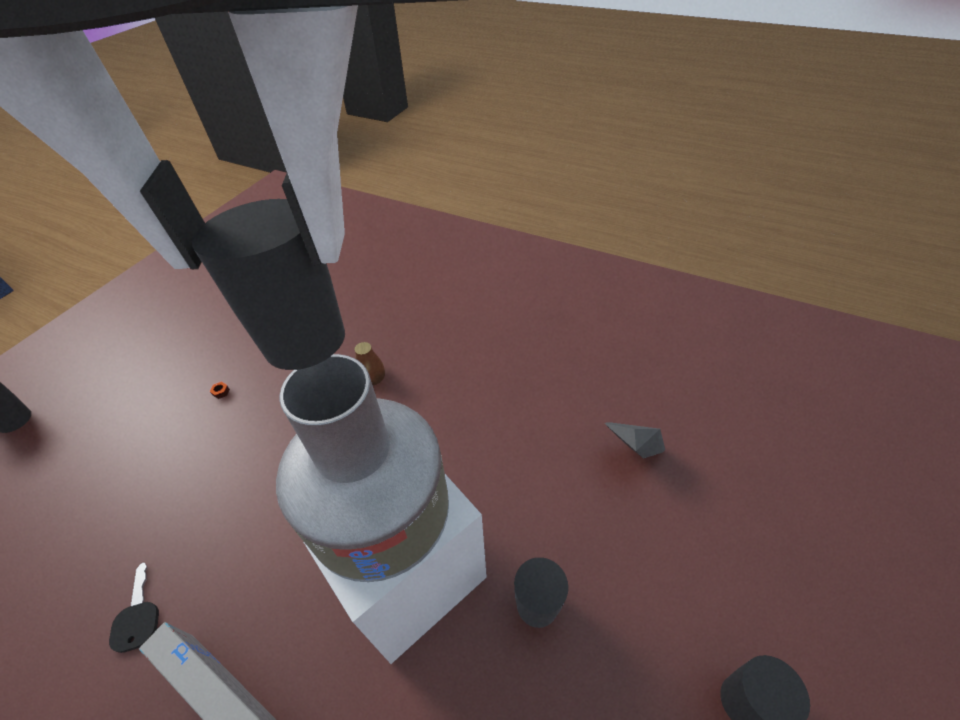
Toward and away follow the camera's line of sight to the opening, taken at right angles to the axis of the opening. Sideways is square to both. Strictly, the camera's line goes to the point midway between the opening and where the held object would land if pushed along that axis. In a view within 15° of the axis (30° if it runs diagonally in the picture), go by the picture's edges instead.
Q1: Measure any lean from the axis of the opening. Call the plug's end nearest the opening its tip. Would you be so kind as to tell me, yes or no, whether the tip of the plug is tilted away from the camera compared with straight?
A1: No

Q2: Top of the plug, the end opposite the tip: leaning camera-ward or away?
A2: Away

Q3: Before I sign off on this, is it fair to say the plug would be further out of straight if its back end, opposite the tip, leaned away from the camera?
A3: Yes
